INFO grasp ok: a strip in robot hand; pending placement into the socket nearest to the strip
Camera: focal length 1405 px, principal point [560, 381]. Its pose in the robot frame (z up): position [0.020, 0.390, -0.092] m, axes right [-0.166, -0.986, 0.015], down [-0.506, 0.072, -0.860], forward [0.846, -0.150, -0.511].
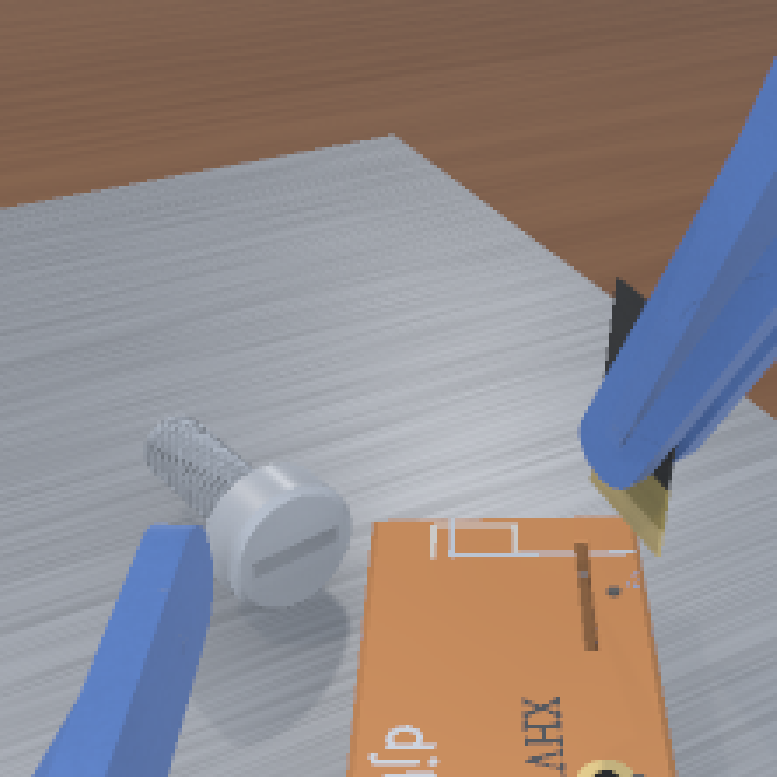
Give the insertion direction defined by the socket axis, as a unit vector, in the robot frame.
[0.00, 0.00, -1.00]

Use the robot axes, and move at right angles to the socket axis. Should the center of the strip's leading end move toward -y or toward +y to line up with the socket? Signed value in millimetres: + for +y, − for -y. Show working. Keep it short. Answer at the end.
Move to the right ≈ -4.9 mm, along [-0.22, -0.98, 0.00]
Move further from the camera ≈ -0.6 mm, along [0.98, -0.22, 0.00]
y: -4.9 × -0.98 + -0.6 × -0.22 = 4.9 mm
So: 4.9

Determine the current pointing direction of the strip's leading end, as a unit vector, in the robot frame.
[-0.14, 0.12, -0.98]

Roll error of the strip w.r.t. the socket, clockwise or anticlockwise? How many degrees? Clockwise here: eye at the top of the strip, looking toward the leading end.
18° anticlockwise

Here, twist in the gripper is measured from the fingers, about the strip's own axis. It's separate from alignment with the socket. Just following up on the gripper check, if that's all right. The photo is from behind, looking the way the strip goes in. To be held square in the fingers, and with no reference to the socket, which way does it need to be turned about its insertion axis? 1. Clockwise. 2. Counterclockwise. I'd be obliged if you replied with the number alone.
2

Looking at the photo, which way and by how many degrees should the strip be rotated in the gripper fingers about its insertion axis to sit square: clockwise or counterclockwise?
counterclockwise, 19°

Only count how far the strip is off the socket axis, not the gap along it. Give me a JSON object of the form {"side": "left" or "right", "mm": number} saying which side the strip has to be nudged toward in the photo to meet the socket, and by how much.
{"side": "left", "mm": 4.9}

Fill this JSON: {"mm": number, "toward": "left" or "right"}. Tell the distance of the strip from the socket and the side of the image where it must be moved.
{"mm": 4.9, "toward": "left"}

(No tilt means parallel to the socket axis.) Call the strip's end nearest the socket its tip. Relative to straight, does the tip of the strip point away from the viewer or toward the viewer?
toward

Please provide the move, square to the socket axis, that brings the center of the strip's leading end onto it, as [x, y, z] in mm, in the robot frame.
[0.5, 4.9, 0.0]

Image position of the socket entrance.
[586, 592]

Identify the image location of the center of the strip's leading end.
[623, 516]

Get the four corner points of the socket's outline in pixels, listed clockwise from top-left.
[575, 541], [586, 541], [599, 648], [586, 649]

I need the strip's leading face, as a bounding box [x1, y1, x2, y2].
[591, 481, 659, 555]

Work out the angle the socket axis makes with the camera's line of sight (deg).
51

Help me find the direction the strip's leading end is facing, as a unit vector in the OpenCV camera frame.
[-0.11, 0.93, 0.36]

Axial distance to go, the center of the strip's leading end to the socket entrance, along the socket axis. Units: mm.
13.5 mm

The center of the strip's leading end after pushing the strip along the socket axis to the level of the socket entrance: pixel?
[620, 591]

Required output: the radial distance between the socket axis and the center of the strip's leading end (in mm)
4.9
